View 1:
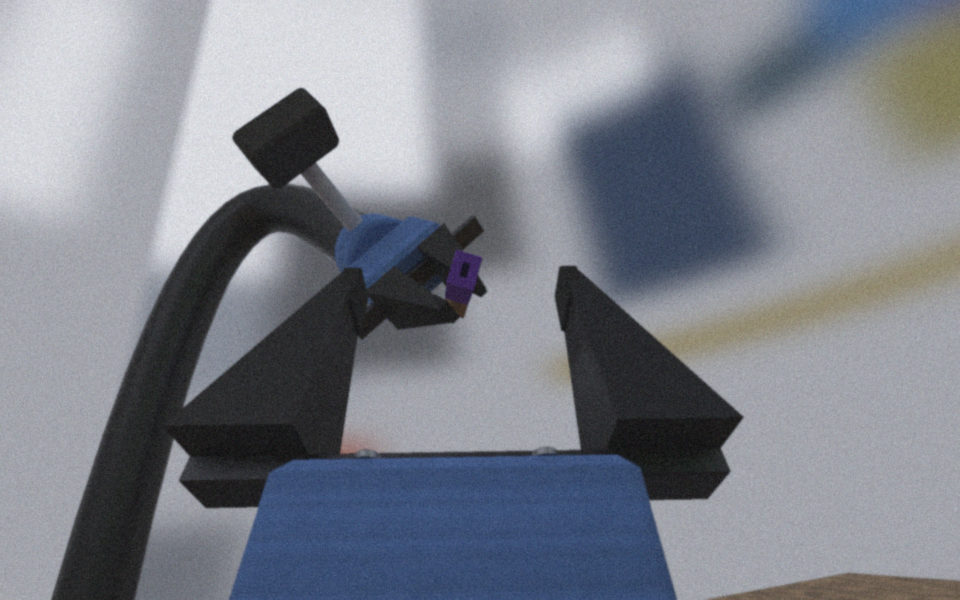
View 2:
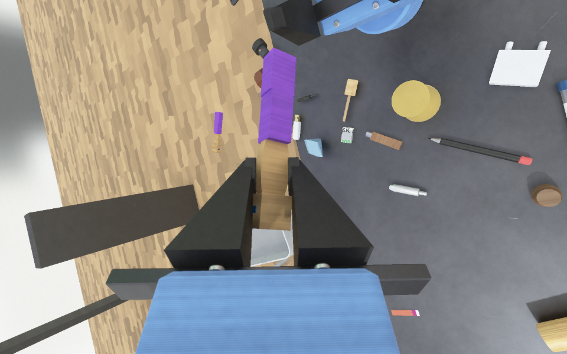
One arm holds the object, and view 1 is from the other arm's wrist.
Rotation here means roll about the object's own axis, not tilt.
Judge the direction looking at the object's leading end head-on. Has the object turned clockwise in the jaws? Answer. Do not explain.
No
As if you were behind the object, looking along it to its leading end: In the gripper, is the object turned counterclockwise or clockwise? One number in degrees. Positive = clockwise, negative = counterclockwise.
+30
